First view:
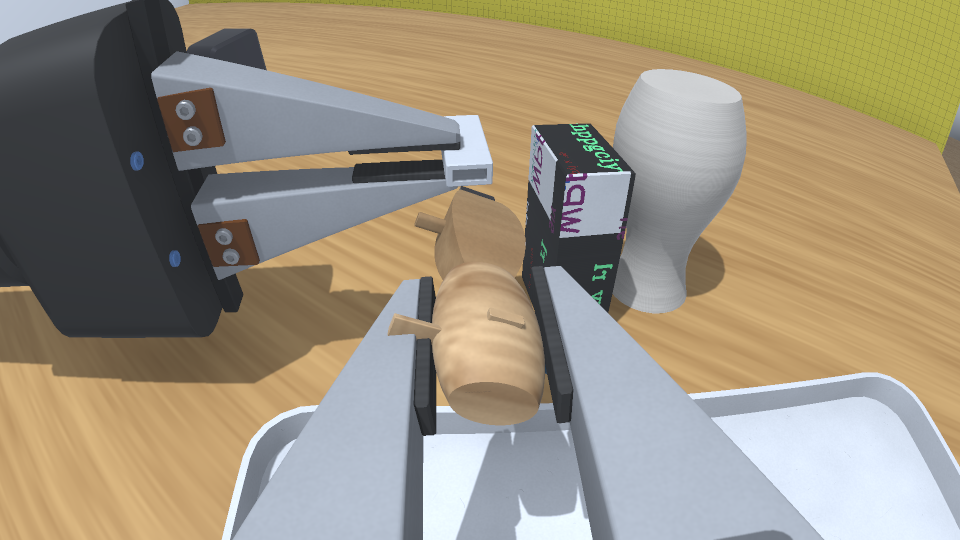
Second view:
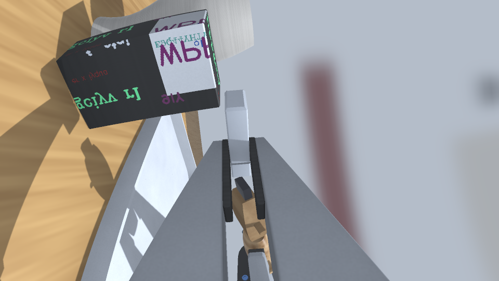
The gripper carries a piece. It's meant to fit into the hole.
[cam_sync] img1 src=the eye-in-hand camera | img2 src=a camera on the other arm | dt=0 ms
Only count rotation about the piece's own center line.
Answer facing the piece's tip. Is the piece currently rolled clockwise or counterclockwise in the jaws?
Counterclockwise
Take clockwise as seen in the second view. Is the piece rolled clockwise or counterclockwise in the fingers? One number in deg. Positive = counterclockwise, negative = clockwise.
27
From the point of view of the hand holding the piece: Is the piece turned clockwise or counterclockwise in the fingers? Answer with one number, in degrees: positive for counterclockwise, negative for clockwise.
-27
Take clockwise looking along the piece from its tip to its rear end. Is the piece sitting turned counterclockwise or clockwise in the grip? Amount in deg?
27° counterclockwise
